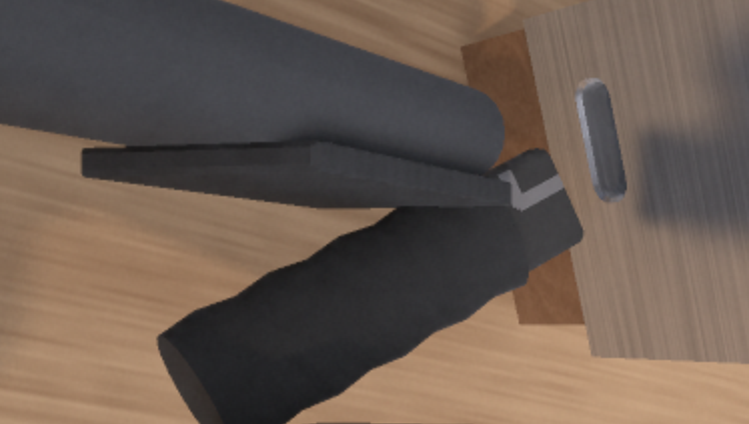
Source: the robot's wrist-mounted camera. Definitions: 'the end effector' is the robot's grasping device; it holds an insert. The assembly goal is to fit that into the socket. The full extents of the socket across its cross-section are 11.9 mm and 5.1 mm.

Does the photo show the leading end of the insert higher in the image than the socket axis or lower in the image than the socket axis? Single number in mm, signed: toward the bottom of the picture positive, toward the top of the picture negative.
4.4
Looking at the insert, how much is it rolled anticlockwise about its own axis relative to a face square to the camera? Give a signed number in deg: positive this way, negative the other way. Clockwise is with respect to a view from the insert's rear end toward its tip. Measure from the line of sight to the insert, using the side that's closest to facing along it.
-12
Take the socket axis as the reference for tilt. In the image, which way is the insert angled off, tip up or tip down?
Tip up
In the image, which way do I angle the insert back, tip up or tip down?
Tip down
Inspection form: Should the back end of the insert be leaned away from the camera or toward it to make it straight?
The back end should be leaned 2° toward the camera.
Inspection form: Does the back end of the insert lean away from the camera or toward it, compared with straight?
The back end leans 2° away from the camera.
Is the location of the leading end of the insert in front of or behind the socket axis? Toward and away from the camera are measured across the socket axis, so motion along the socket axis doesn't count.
Behind
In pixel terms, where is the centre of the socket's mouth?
(601, 141)
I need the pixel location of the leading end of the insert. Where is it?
(557, 194)
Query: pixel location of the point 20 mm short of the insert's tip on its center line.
(392, 285)
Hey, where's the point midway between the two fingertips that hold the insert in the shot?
(416, 315)
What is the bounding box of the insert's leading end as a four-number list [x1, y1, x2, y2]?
[528, 147, 586, 238]
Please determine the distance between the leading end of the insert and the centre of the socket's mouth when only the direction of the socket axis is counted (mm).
5.7
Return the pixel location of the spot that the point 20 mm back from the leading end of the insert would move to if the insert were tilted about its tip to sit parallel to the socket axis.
(376, 233)
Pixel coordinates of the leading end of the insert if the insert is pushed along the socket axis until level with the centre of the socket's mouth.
(603, 184)
